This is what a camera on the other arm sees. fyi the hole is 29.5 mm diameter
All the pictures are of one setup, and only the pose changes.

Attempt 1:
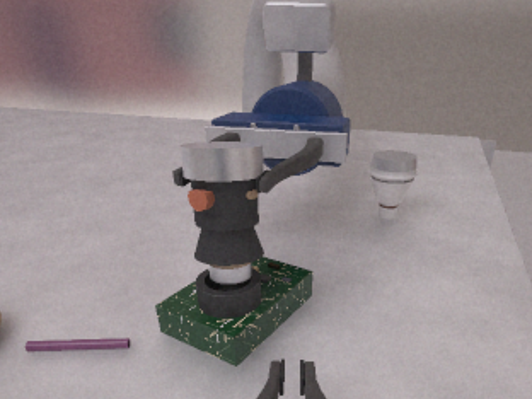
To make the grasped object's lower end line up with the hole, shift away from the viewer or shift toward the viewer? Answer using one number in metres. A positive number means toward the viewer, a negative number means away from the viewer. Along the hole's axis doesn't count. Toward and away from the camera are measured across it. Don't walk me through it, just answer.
-0.0005

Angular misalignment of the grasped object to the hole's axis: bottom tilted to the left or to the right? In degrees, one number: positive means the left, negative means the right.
1.4

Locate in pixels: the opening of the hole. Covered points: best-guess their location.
(228, 278)

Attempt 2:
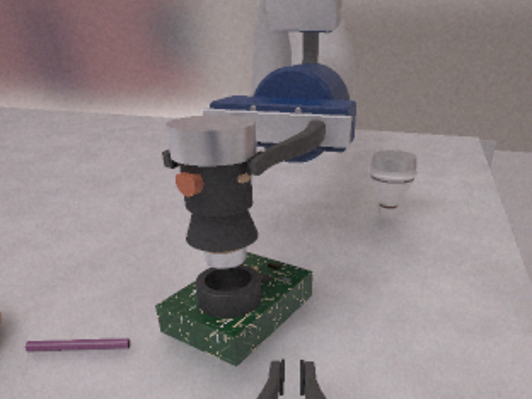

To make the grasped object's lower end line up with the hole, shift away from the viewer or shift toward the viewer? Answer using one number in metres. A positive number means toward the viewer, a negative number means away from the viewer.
-0.0010

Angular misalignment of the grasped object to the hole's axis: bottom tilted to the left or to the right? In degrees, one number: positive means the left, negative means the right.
0.0

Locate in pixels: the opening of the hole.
(228, 278)

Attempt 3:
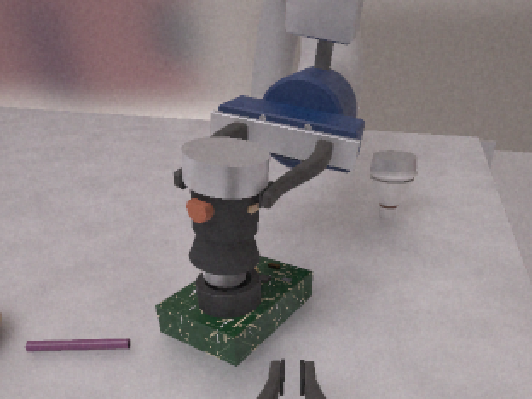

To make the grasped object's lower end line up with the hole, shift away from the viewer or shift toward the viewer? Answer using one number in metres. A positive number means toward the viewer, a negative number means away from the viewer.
-0.0013

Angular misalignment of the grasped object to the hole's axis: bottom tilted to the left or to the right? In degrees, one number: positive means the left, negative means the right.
5.4

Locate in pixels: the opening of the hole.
(228, 278)

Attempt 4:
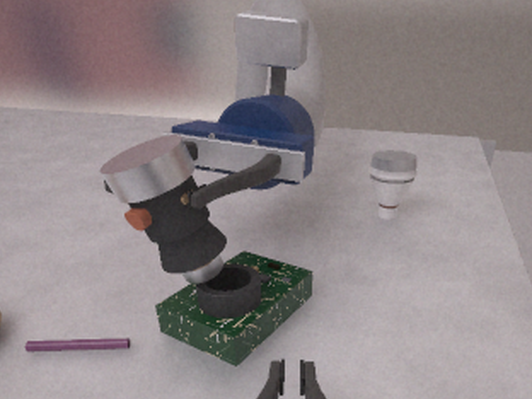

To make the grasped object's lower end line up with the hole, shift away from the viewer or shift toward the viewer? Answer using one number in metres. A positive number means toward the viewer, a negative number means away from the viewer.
0.0058

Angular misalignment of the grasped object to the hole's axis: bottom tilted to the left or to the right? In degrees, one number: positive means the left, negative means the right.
-17.6

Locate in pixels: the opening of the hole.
(228, 278)

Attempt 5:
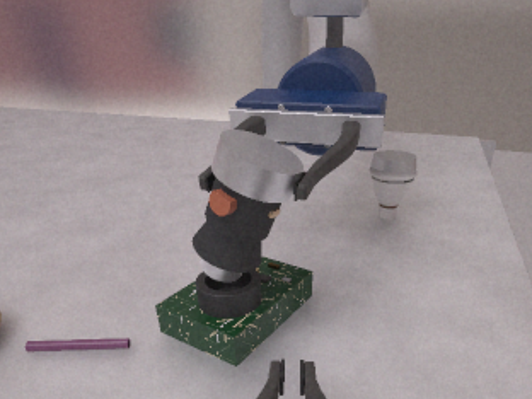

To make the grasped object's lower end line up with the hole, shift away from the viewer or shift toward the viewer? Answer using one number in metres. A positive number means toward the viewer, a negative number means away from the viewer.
-0.0020

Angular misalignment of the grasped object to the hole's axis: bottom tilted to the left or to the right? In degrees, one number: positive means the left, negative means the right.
20.3

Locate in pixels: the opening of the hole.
(228, 278)
